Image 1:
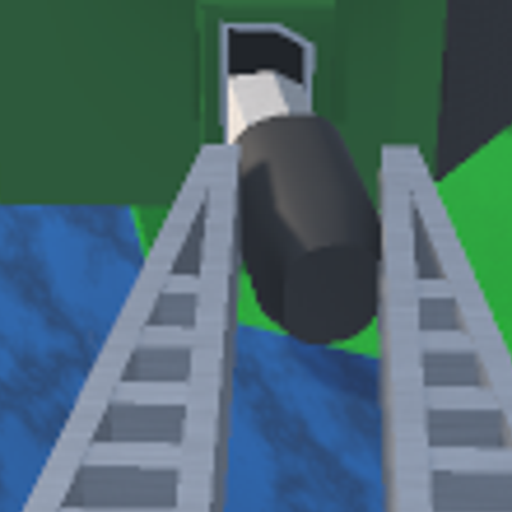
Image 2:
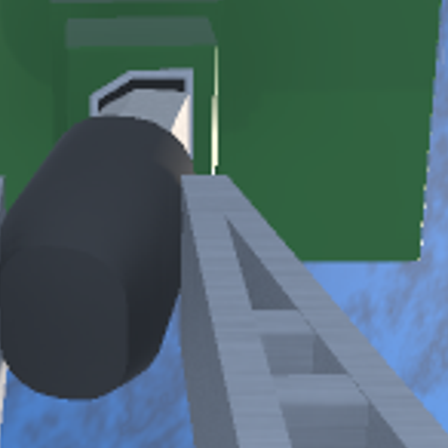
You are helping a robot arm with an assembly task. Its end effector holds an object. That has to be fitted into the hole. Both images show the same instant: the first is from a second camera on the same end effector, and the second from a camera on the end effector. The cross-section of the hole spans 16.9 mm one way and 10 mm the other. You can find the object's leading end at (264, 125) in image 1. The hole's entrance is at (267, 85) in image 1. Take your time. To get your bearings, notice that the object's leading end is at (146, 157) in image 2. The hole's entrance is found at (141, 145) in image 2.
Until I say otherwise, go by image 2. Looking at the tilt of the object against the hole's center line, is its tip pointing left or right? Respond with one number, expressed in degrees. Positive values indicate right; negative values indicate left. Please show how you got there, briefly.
Tip at (146, 157)
30 mm back along its center line: (78, 292)
If it were straight, that would be at (164, 294)
The difference has a component of 85.3 px left
At about 11.64 px/mm, that's 85.3 / 11.64 = 7.3 mm
Its back end leans asin(7.3 / 30) = 14° that way, so its tip points right
Final answer: 14
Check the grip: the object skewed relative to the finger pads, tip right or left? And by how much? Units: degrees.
14 degrees right
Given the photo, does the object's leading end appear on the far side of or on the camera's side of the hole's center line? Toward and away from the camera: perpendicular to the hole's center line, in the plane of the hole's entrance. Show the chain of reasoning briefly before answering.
Image 2: tip at (146, 157), hole at (141, 145)
Image 1: tip at (264, 125), hole at (267, 85)
Let g be the gap along the axis, d the offset away from image 2's camera, and s the offset to the right in image 2
s ≈ 0.3 mm
In image 2 it looks 1.4 mm out along the axis: 0.38 g + 0.92 d = 1.4
In image 1 it looks 5.2 mm out along the axis: 0.54 g - 0.83 d + 0.14 s = 5.2
Solving: g = 7.3 mm, d = -1.5 mm
Final answer: camera's side
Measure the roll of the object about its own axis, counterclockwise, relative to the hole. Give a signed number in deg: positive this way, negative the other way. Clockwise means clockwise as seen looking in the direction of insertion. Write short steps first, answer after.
Across its tip, its midline runs from (104, 153) to (188, 161)
Matched to the hole, that would run from (104, 153) to (188, 161)
So it's rolled about 0°
Final answer: 0
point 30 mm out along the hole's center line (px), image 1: (259, 222)
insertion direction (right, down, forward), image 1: [-0.01, -0.59, 0.81]
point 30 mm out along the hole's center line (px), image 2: (157, 269)
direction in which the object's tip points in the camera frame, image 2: [0.25, -0.30, 0.92]
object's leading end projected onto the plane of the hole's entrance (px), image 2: (142, 133)
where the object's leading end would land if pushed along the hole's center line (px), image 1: (266, 95)
